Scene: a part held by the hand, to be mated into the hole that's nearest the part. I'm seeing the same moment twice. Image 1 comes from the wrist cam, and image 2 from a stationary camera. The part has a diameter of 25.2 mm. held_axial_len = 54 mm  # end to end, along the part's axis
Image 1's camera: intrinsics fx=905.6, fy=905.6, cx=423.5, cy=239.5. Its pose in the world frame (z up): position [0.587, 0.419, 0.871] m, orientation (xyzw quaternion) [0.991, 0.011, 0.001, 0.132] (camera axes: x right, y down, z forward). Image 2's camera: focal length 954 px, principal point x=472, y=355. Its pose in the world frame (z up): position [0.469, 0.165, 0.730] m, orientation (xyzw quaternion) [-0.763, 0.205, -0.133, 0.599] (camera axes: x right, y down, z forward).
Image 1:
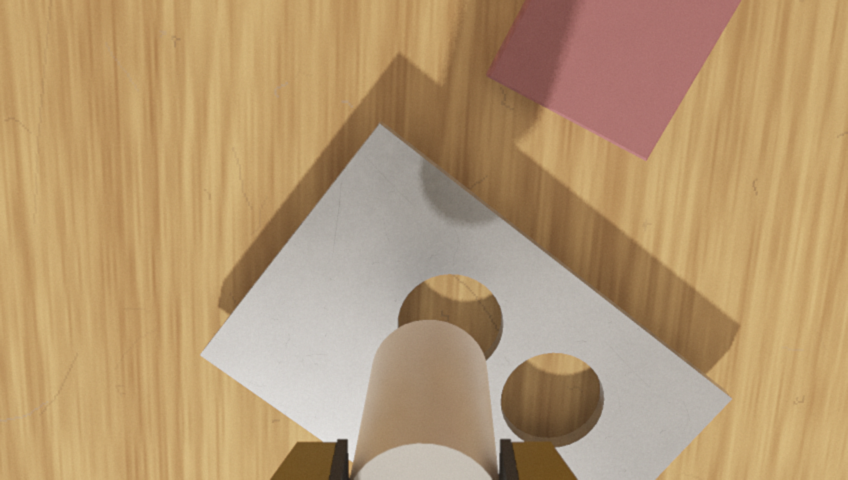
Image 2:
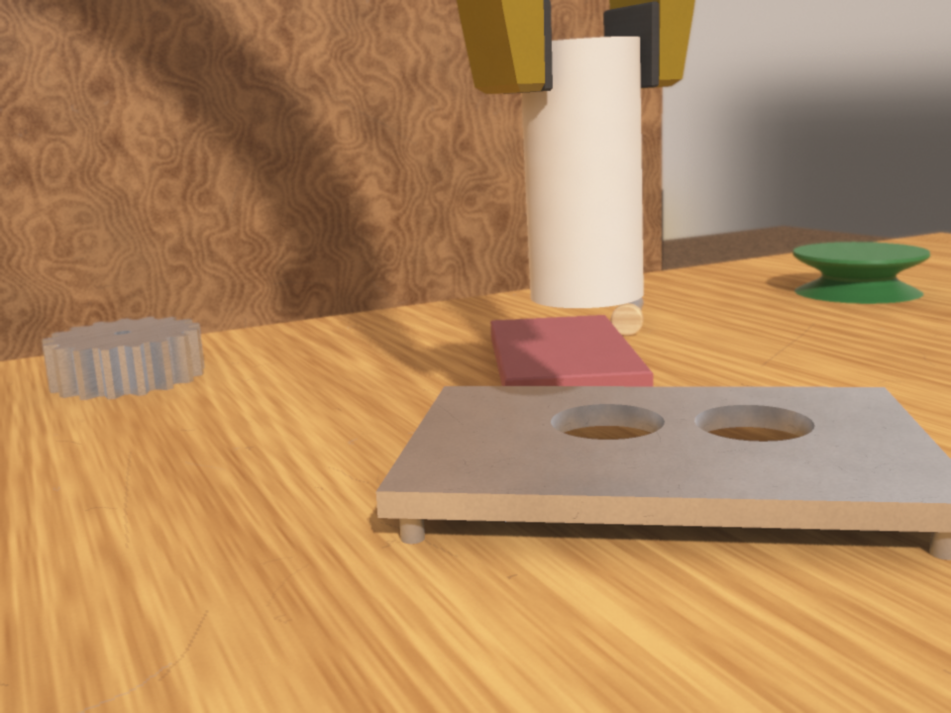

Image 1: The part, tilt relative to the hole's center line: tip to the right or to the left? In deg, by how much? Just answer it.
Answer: right, 1°
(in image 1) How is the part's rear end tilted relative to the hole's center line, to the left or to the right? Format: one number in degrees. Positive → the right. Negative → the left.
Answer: -1
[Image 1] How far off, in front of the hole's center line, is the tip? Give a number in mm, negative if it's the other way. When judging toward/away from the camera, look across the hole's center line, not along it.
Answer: +0.4
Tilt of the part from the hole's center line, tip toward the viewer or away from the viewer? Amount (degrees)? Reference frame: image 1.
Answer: 0°
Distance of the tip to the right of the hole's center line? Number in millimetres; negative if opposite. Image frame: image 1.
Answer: -5.4
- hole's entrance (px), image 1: x=450, y=324
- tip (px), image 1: x=429, y=374
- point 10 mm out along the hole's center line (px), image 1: x=451, y=339
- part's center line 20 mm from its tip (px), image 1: x=427, y=416
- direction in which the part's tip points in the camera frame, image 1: [0.02, -0.27, 0.96]
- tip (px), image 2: x=586, y=295
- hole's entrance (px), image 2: x=607, y=420
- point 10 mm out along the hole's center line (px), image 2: x=606, y=380
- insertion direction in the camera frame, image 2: [0.04, 0.97, 0.25]
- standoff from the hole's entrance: 30.7 mm
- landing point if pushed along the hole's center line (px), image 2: x=588, y=425
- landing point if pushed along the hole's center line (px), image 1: x=428, y=324
